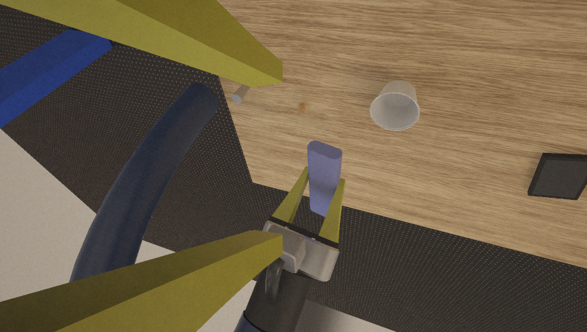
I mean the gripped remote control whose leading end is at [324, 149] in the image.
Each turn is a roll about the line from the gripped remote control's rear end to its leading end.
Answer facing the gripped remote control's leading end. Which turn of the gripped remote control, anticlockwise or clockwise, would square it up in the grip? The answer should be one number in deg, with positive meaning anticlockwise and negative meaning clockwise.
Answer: 4

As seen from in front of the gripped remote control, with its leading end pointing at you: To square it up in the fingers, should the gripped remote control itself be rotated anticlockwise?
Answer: yes
